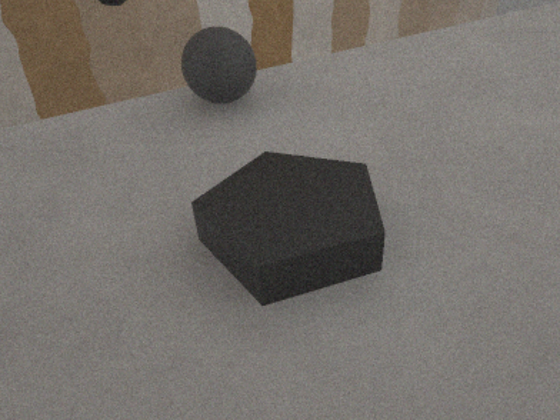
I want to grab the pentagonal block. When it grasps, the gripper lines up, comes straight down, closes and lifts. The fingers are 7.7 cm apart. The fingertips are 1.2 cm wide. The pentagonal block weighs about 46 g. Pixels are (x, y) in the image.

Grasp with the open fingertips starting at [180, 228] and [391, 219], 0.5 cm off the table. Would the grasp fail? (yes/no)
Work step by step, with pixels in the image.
Way in: clear.
The fingers overlap it by 1.2 cm from their tips.
Width at the pads: 6.3 cm
Once gripped, the pads press on it head-on.
Weight: about 46 g
Center of mass: [294, 216], 0.3 cm horizontally from the middle of where it's gripped
The pads can hold that.
Answer: no
